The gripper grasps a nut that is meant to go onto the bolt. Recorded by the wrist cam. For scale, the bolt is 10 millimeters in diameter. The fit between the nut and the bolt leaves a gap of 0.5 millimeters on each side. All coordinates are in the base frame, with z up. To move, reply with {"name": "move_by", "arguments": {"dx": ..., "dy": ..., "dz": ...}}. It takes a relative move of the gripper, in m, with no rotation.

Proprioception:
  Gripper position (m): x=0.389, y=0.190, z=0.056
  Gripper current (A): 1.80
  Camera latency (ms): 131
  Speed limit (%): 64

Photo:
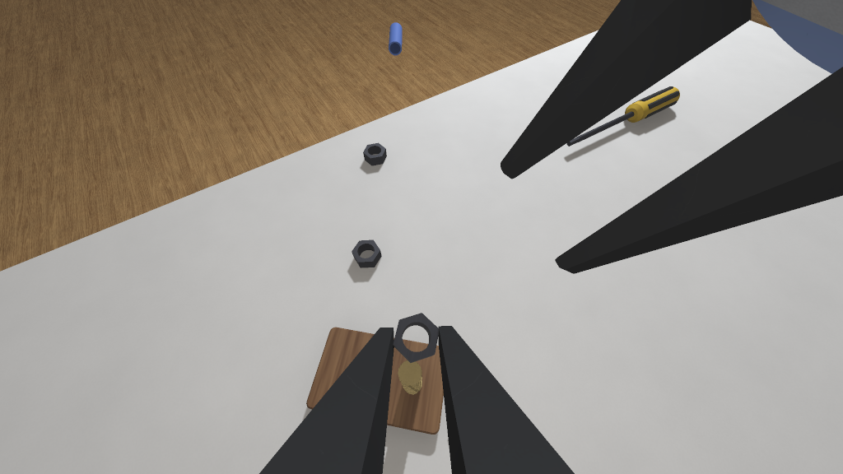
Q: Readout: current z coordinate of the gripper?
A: 0.056
